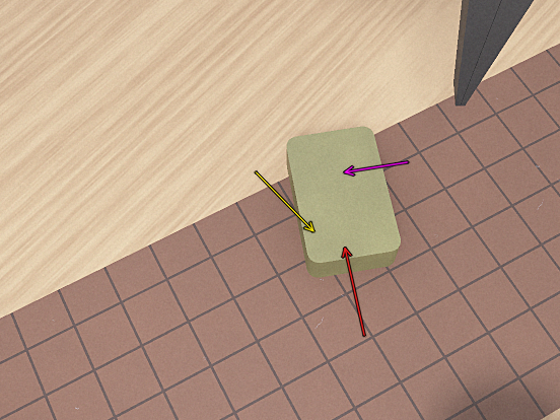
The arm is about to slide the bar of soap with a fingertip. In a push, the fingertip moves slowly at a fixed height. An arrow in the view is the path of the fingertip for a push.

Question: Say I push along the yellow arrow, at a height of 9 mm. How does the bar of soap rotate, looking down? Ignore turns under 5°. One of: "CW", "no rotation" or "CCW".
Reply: CCW
